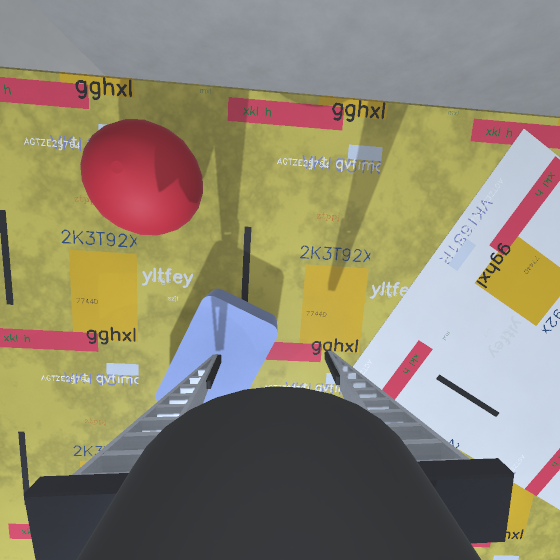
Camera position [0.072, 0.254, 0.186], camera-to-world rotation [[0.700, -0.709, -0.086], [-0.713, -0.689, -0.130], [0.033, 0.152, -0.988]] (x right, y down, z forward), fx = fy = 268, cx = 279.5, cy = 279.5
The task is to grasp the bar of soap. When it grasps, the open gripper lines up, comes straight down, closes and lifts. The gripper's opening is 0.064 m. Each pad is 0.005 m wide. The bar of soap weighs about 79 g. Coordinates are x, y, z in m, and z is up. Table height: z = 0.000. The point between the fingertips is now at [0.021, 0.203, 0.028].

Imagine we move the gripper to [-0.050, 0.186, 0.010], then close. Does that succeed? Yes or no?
No

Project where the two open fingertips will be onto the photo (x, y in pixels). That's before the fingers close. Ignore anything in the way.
[175, 430] and [265, 427]
